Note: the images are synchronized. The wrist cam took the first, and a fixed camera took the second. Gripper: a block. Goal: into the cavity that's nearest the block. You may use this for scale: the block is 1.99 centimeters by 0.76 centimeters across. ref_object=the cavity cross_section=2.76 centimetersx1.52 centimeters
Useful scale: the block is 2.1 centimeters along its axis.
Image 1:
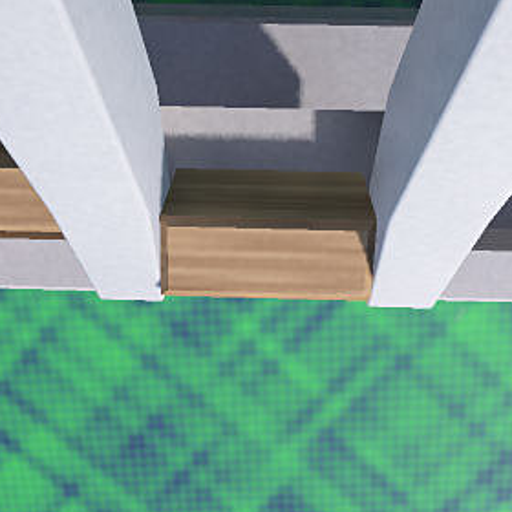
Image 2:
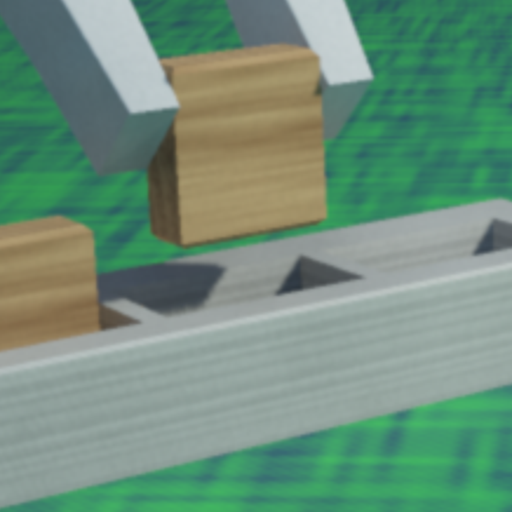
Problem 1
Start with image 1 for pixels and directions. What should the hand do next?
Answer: It's lined up and straight, so slide it straight in.
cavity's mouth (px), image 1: [269, 178]
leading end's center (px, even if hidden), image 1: [268, 204]
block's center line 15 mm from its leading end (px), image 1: [267, 242]
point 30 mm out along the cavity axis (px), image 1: [267, 254]
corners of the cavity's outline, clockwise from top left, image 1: [148, 105], [397, 111], [384, 248], [150, 242]
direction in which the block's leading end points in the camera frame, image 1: [0.05, -0.50, 0.86]
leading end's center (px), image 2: [239, 232]
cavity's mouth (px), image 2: [237, 284]
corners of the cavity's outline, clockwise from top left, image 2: [106, 291], [300, 254], [367, 277], [168, 317]
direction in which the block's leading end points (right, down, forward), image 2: [0.03, 0.96, 0.28]
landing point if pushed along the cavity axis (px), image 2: [242, 286]
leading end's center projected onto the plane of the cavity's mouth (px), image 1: [268, 189]
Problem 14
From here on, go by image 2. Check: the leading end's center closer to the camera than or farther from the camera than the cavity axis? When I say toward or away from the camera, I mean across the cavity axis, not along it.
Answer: closer
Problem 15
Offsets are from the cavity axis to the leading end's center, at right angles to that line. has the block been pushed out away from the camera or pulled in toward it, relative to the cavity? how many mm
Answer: pulled in toward the camera, 1.1 mm
